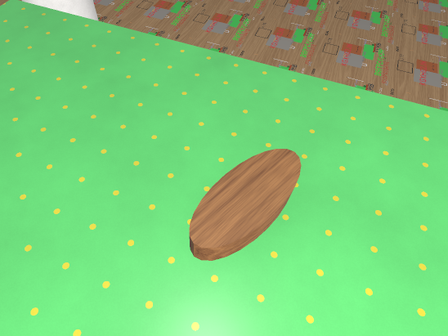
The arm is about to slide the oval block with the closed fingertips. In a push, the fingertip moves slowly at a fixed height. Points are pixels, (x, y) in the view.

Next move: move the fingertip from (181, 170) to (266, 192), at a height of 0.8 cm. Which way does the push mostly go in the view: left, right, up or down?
right

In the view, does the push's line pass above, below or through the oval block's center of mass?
Above it

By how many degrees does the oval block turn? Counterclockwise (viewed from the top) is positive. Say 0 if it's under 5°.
-33
